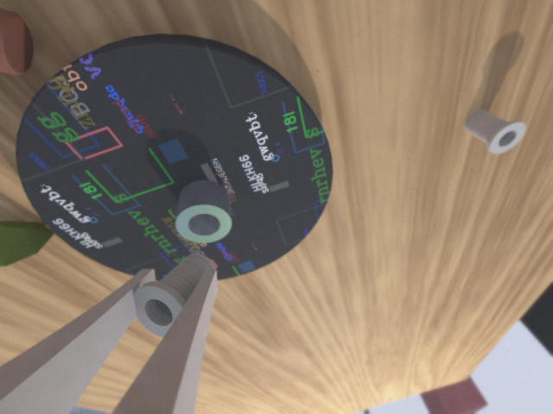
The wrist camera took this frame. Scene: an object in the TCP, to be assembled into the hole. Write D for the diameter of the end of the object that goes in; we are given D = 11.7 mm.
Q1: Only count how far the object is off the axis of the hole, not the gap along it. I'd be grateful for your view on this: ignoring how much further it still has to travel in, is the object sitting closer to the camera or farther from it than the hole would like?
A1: closer
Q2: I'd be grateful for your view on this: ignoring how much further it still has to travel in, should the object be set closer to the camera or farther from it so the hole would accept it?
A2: farther
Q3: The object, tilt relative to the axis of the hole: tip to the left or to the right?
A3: right
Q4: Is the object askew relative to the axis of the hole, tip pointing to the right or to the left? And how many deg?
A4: 29° right
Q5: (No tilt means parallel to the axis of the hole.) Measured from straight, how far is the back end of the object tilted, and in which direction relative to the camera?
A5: 19°, toward the camera
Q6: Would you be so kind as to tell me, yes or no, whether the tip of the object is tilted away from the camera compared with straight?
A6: Yes
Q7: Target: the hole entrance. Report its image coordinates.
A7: (204, 225)
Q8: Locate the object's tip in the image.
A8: (200, 269)
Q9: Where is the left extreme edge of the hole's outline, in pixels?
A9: (187, 224)
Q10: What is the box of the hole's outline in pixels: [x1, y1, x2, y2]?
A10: [187, 213, 220, 235]
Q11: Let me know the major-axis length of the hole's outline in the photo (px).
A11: 32
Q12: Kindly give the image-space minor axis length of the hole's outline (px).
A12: 22
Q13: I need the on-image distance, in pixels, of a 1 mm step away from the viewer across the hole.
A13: 1.7
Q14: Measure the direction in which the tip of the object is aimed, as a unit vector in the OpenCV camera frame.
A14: [0.26, -0.30, 0.92]
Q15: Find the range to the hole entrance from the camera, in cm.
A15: 11.1 cm
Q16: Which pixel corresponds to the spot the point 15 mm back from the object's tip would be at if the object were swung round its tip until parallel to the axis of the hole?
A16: (198, 314)
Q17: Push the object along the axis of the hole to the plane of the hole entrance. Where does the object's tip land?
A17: (202, 215)
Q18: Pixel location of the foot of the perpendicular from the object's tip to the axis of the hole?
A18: (202, 278)
